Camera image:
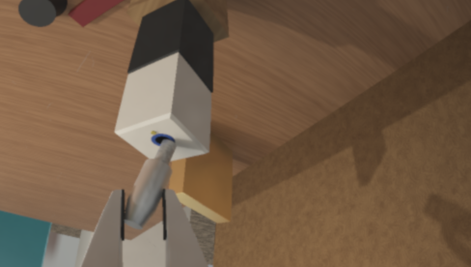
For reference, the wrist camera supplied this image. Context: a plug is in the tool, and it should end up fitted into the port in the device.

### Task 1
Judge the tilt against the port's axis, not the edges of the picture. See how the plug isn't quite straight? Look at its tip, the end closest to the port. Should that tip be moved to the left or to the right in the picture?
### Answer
Left
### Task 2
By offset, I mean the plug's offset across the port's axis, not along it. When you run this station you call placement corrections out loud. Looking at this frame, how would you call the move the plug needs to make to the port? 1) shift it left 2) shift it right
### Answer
1
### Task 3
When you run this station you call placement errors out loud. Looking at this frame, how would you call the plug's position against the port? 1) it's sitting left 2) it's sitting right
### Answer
2
